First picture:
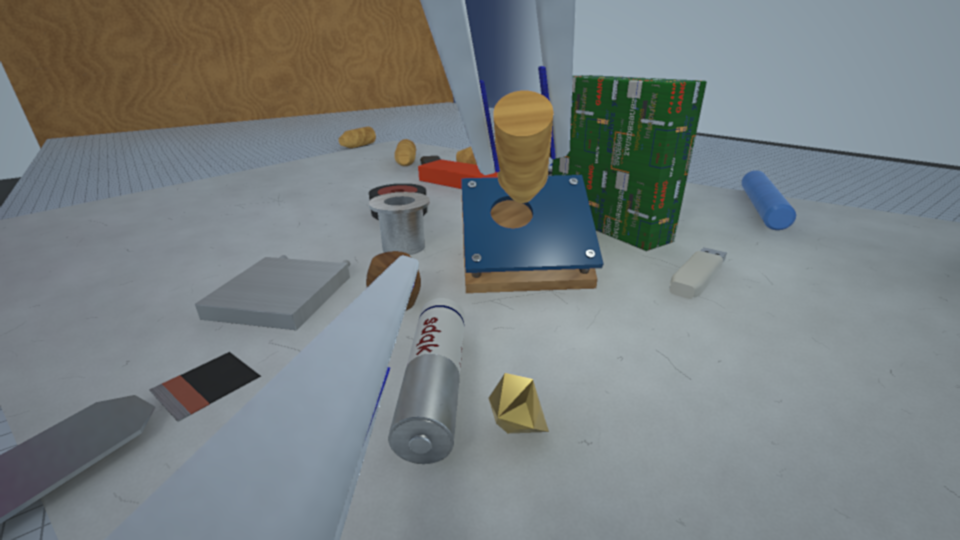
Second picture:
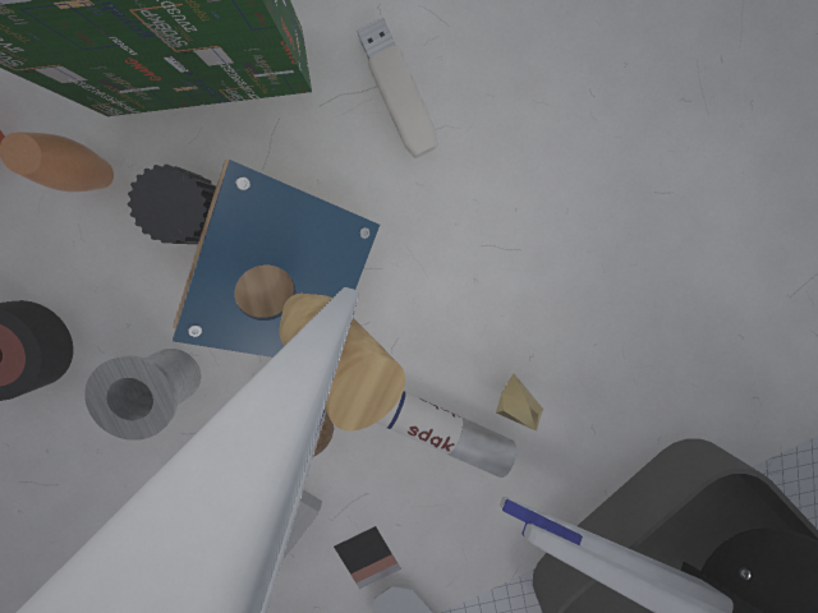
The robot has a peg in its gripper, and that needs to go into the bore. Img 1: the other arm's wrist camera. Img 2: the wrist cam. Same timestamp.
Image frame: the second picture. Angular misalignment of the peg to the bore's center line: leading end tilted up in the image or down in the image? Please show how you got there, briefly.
Leading end at (299, 307)
30 mm back along its center line: (336, 355)
If it were straight, that would be at (327, 342)
The difference has a component of 15.4 px down in the image
At about 3.24 px/mm, that's 15.4 / 3.24 = 4.8 mm
Its back end leans asin(4.8 / 30) = 9° that way, so its leading end points up in the image
=> up
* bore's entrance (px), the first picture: (511, 211)
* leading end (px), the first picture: (522, 193)
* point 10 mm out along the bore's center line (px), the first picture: (513, 197)
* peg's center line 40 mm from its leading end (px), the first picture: (522, 130)
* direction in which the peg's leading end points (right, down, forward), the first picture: [0.09, 0.40, 0.91]
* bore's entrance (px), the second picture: (266, 293)
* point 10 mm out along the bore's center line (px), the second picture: (271, 301)
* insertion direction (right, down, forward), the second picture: [-0.49, -0.31, 0.81]
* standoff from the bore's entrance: 19.9 mm
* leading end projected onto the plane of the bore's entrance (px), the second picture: (285, 291)
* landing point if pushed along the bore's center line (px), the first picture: (518, 221)

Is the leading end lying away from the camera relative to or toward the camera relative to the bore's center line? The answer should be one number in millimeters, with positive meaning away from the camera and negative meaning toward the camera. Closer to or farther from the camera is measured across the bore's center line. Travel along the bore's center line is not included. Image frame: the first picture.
-5.9

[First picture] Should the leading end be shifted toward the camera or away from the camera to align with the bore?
away
